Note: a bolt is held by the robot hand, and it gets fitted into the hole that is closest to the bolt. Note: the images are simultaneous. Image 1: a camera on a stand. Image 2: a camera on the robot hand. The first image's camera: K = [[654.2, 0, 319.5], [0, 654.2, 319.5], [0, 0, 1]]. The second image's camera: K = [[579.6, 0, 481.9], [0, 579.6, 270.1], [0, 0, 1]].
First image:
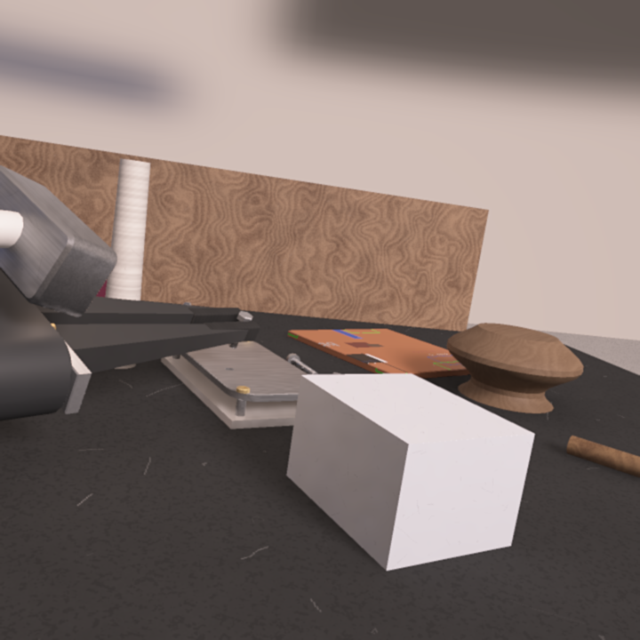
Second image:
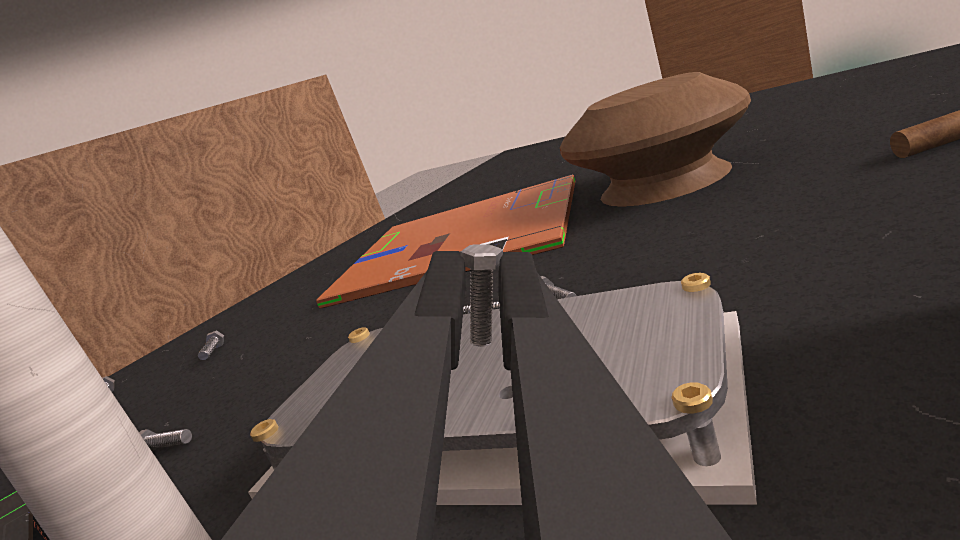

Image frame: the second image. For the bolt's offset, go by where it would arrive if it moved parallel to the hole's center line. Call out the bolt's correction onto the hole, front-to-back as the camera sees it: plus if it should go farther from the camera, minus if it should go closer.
-3 mm
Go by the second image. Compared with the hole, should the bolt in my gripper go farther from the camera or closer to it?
It should go closer to the camera.
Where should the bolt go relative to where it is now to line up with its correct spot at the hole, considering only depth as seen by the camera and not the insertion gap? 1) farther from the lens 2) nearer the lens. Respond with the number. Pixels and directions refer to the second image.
2
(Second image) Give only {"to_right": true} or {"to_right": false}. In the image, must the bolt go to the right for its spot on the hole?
{"to_right": true}
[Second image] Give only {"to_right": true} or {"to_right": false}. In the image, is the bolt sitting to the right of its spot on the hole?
{"to_right": false}
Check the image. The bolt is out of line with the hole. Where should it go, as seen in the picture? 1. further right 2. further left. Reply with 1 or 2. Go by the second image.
1
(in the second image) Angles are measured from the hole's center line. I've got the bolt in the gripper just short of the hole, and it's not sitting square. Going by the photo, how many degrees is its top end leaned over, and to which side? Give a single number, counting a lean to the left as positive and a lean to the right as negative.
-20°
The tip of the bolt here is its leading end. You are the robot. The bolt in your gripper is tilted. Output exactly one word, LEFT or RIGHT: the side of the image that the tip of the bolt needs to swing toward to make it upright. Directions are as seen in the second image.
RIGHT
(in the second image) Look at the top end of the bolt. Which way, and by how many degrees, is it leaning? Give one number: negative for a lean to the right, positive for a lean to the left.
-20°
